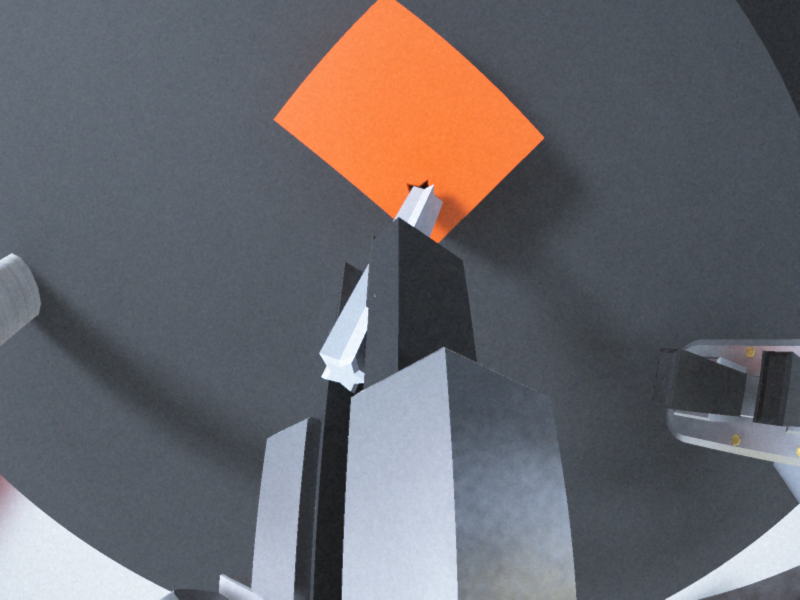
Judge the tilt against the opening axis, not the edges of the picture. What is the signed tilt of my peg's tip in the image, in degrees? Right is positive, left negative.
13°
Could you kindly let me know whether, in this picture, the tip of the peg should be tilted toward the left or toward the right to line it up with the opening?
The tip should be tilted toward the left.
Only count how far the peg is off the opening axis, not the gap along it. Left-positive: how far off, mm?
-1.6 mm
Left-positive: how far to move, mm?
1.6 mm
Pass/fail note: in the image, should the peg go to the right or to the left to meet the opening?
To the left
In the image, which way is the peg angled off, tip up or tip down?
Tip up
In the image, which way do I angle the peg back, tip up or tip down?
Tip down
